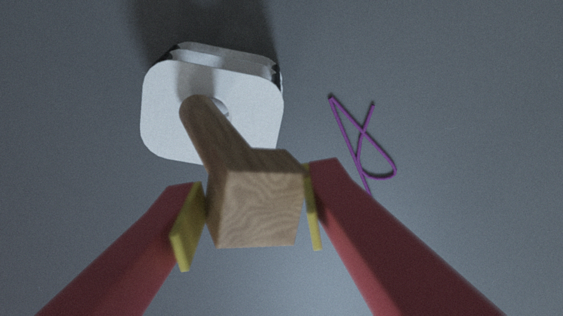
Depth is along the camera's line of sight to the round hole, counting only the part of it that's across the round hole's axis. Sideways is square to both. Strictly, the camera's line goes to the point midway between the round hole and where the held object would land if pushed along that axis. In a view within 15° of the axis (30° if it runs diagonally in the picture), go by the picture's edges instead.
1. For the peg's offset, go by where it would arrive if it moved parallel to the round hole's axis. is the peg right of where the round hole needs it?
no

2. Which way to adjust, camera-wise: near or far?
Far.

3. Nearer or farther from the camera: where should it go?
farther

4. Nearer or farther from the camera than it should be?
nearer

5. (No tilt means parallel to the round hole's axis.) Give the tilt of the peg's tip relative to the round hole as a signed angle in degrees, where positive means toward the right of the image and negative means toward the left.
-16.4°

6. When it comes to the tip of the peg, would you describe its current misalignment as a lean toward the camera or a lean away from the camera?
Away
